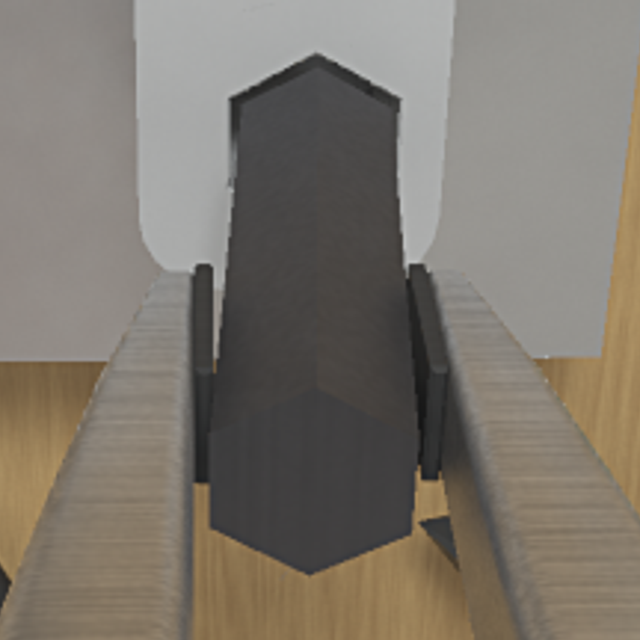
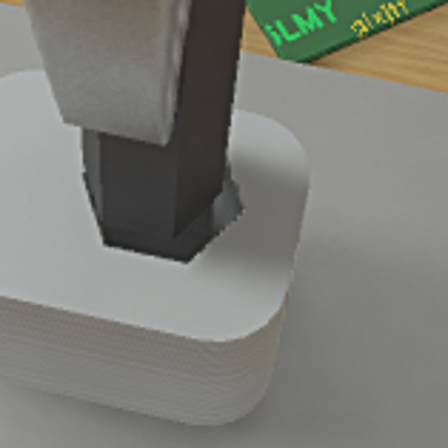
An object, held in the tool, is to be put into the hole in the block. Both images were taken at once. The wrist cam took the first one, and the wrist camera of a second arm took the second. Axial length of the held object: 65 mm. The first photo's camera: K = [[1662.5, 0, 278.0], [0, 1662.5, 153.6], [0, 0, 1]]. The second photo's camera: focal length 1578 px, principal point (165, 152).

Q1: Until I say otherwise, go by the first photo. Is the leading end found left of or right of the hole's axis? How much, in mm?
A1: 0 mm
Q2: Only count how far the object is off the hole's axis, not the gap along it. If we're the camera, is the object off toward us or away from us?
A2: toward us
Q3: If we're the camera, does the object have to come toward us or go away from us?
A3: away from us
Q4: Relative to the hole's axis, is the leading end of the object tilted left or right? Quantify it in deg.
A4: 4 deg right
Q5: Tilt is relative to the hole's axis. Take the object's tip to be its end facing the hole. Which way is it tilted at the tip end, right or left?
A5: right
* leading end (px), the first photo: (315, 144)
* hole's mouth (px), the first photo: (313, 145)
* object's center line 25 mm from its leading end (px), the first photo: (314, 250)
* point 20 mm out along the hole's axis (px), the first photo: (324, 222)
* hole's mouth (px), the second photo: (163, 191)
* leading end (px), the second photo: (151, 177)
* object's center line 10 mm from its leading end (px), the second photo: (152, 146)
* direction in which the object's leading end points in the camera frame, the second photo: [-0.02, 0.44, 0.90]
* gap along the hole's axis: 4 mm
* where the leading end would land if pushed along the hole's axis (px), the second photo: (151, 189)
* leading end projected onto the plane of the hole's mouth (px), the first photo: (313, 132)
